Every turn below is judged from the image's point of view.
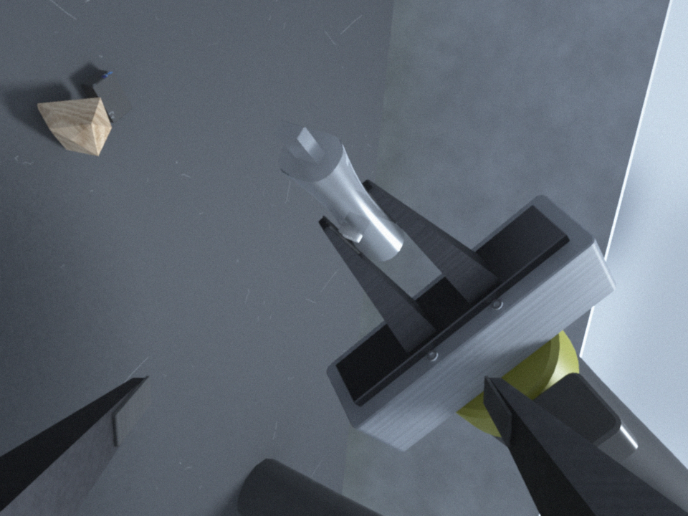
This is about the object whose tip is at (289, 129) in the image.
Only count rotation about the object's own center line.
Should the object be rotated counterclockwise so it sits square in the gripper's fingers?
No
